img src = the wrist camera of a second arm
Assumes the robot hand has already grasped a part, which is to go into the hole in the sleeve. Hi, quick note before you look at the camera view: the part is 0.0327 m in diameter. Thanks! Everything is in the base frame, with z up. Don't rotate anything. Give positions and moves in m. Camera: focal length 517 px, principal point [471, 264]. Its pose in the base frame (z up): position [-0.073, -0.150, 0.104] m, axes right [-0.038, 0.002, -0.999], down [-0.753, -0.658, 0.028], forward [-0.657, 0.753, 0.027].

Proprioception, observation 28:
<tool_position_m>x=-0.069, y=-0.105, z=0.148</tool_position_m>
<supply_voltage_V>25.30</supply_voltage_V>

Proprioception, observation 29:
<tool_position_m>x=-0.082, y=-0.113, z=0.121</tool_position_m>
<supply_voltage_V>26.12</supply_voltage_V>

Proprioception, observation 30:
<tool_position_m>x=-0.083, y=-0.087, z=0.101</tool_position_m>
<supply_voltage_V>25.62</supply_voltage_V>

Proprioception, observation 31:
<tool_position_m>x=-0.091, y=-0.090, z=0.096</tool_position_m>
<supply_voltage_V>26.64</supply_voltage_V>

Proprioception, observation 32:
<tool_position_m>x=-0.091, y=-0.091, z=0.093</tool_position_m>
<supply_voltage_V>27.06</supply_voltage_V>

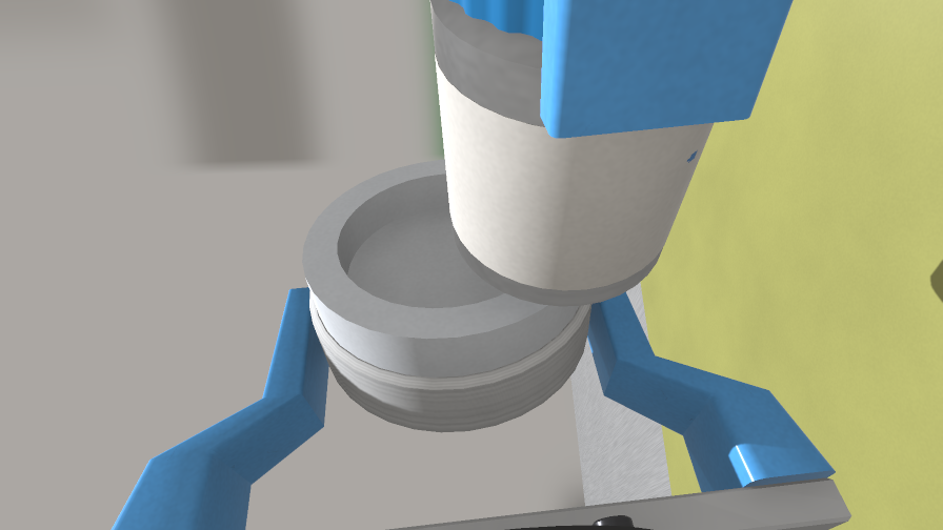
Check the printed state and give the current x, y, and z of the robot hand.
x=-0.091, y=-0.091, z=0.093

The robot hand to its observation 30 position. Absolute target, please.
x=-0.083, y=-0.087, z=0.101

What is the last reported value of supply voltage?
27.06 V

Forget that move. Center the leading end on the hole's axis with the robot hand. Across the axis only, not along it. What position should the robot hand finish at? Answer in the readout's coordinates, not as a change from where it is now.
x=-0.091, y=-0.082, z=0.111
